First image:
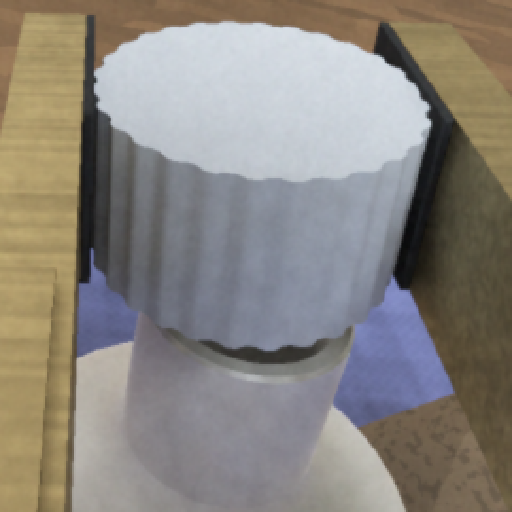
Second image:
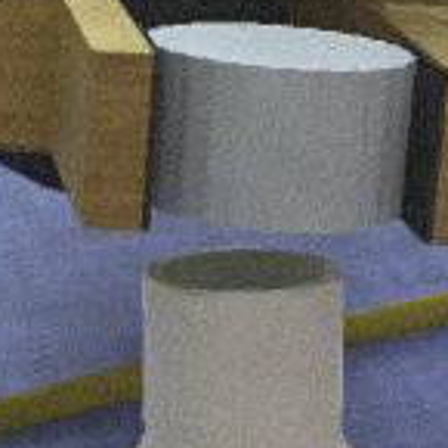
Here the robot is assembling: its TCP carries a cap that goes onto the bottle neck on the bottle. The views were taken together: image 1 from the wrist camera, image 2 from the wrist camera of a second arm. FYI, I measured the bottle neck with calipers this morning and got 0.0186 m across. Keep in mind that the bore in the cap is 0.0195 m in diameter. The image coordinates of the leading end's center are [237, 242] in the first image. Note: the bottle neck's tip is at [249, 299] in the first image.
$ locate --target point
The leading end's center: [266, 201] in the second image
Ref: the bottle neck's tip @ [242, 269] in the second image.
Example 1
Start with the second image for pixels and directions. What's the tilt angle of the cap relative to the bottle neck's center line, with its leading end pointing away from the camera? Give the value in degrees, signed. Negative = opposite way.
-1
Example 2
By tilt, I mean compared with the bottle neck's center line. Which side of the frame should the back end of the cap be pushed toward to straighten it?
Left
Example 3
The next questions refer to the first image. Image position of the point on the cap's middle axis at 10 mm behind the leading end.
[251, 138]
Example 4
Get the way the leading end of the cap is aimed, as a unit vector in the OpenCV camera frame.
[-0.02, 0.86, 0.52]
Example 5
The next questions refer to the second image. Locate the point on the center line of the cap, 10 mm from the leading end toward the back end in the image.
[276, 93]
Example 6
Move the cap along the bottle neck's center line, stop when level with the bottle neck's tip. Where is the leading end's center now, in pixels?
[266, 267]
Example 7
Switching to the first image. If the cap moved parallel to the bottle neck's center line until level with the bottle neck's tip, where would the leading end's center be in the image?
[223, 299]
